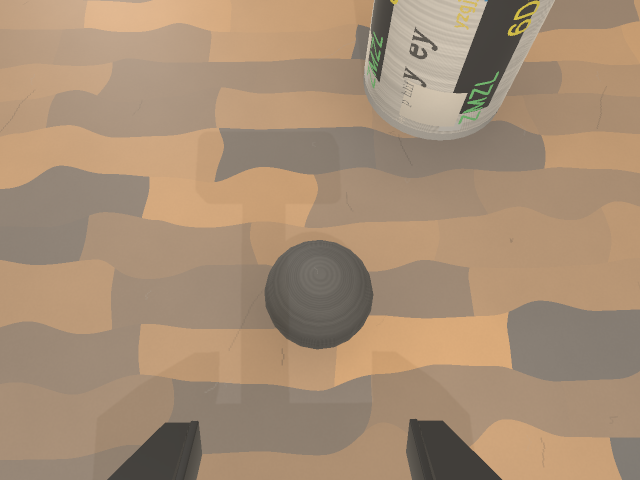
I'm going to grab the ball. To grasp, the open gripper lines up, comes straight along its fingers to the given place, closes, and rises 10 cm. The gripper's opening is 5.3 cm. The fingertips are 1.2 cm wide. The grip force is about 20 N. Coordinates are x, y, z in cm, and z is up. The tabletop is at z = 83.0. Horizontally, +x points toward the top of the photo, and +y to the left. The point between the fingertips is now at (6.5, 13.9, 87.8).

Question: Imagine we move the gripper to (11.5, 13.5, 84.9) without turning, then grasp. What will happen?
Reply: It's held firmly, and lifts cleanly.

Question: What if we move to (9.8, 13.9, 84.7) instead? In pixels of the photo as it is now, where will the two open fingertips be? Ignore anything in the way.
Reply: (227, 340) and (384, 339)

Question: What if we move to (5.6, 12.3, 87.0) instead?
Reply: (265, 479) and (465, 477)

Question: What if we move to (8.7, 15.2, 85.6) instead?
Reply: (177, 368) and (346, 367)

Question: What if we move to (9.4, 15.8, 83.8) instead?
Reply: (173, 359) and (325, 358)
